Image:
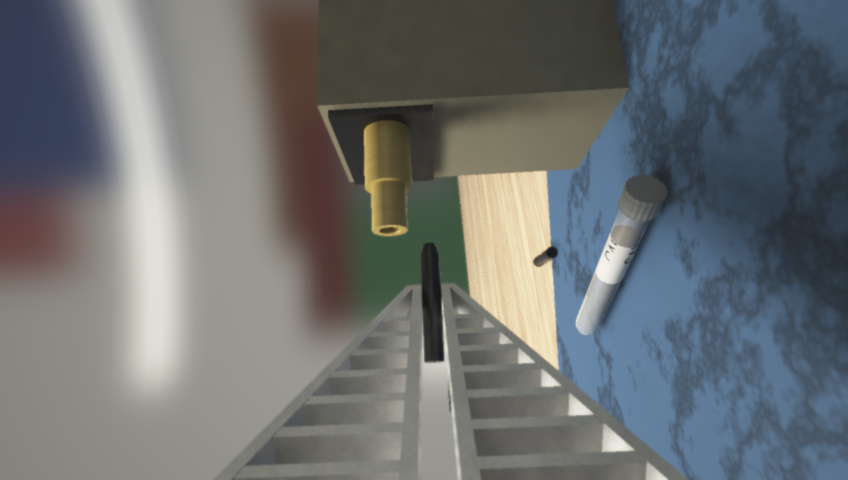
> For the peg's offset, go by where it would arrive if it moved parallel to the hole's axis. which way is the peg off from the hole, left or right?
right
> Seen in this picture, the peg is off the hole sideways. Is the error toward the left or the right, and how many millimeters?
Toward the right, 12.0 mm
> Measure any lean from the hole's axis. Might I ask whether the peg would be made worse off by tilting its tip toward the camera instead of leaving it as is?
No
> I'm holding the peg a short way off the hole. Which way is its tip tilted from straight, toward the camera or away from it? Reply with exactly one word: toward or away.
away
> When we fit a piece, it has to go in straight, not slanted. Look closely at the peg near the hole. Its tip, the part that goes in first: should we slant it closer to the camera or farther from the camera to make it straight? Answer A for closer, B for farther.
A
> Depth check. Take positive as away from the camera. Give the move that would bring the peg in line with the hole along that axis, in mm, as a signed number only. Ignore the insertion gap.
-3.0
